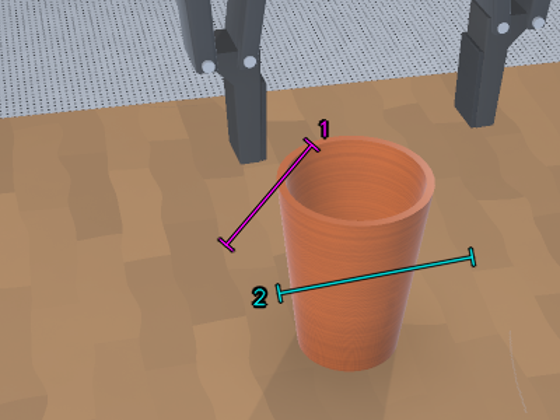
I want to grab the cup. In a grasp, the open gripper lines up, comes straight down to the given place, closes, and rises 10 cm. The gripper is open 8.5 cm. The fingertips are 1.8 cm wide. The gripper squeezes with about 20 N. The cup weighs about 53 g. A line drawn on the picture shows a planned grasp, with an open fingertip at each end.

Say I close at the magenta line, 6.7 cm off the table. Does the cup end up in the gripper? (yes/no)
no
